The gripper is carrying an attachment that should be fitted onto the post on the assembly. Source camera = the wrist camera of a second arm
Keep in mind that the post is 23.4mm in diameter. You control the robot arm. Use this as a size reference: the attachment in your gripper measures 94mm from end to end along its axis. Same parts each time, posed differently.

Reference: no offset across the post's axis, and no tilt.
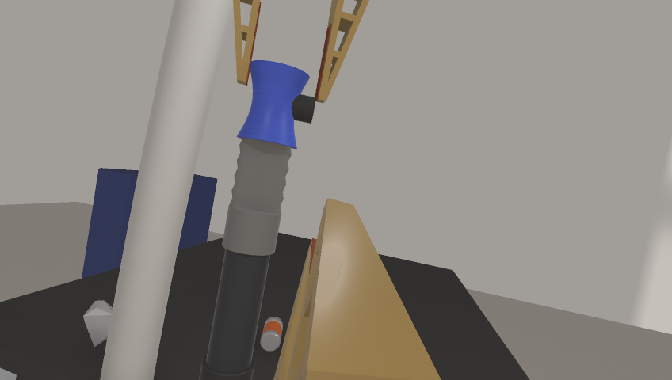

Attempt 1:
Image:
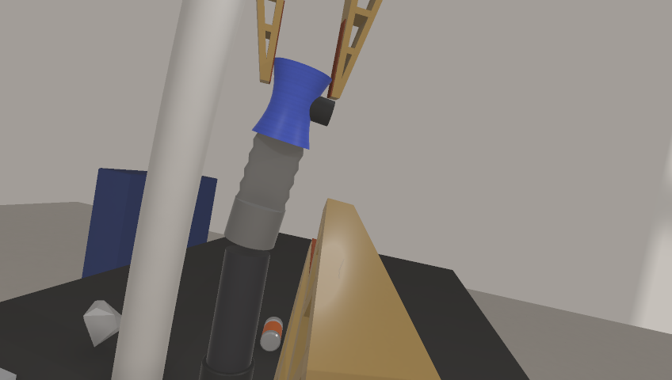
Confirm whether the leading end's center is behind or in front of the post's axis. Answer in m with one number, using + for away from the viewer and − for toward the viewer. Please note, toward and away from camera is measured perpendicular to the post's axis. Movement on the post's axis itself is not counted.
+0.0045

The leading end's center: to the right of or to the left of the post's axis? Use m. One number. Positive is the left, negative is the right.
+0.0005
